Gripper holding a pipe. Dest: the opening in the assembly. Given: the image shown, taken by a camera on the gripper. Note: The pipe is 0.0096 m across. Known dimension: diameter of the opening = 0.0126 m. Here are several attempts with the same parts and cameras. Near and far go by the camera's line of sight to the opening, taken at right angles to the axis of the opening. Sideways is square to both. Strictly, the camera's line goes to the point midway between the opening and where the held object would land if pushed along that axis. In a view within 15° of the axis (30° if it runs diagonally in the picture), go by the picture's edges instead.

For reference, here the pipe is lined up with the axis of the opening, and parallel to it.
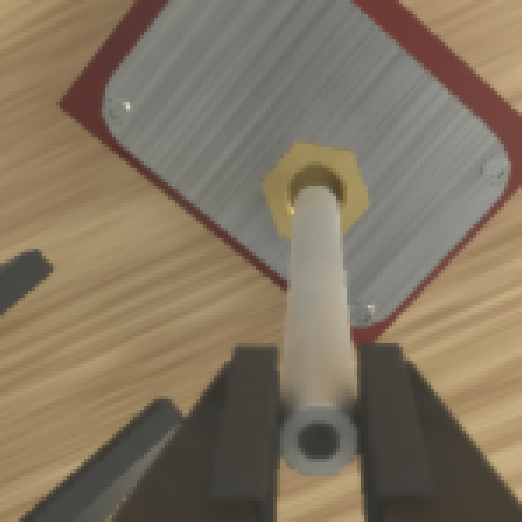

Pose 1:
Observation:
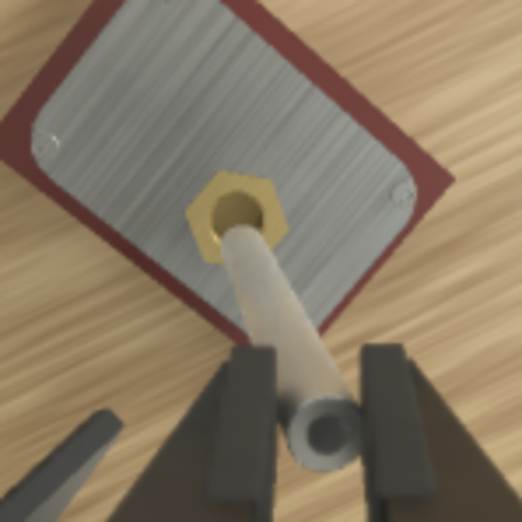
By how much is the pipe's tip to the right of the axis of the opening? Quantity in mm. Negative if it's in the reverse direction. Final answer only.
-0.1

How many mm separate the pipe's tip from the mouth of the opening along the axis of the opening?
Can't tell exactly from nearly end-on: roughly 6 to 34 mm. A side view would settle it.

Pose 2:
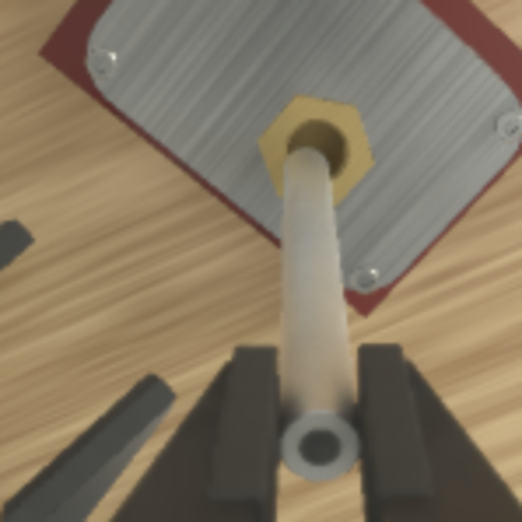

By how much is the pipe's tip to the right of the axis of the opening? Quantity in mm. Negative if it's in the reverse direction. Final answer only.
-2.2

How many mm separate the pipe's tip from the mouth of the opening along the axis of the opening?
Can't tell exactly from nearly end-on: roughly 0 to 7 mm. A side view would settle it.

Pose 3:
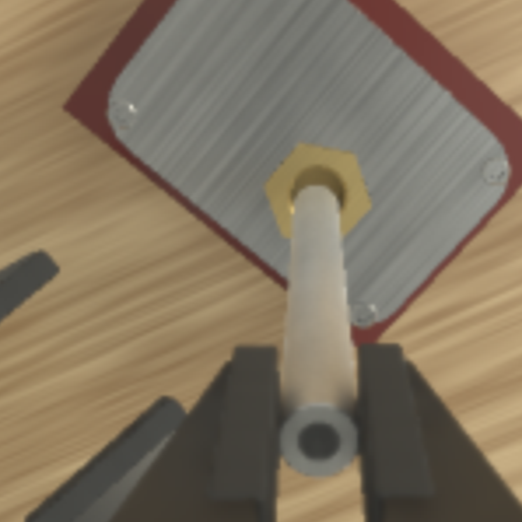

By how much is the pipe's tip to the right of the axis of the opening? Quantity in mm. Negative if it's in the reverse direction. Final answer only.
-0.5

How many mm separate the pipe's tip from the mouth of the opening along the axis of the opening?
Can't tell exactly from nearly end-on: roughly 0 to 23 mm. A side view would settle it.

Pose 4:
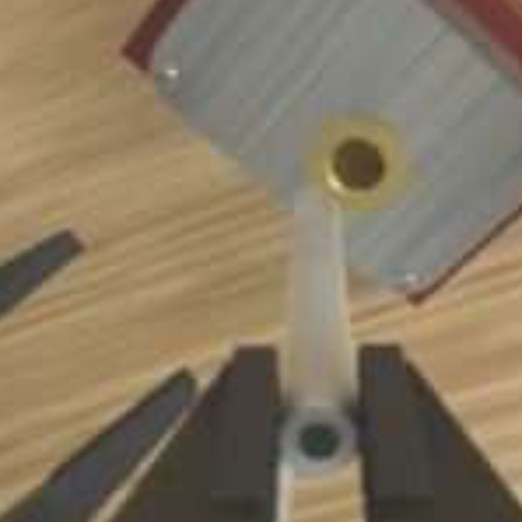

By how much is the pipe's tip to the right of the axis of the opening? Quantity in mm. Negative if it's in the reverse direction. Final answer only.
-4.4

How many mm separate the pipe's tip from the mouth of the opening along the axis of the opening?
14.8 mm

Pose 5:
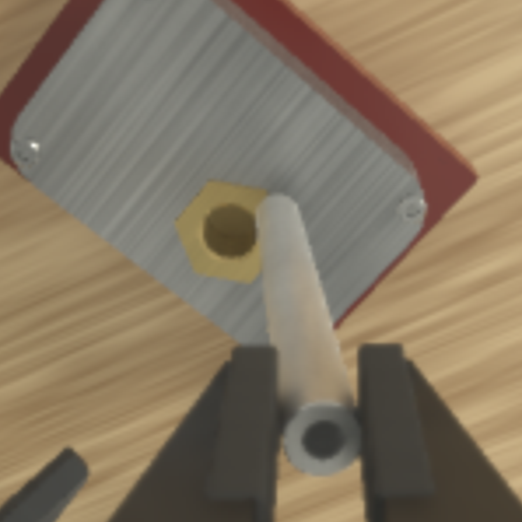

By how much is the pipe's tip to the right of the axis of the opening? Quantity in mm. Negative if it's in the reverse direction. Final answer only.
9.8

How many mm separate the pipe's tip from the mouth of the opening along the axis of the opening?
6.9 mm

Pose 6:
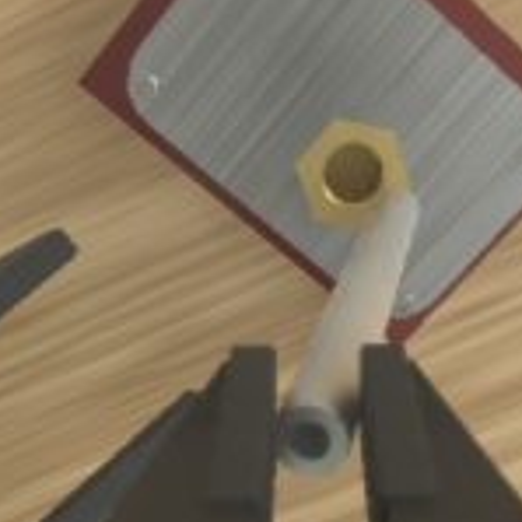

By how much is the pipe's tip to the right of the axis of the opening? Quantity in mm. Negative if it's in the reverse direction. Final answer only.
9.3

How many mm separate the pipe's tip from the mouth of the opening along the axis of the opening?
Can't tell exactly from nearly end-on: roughly 0 to 8 mm. A side view would settle it.
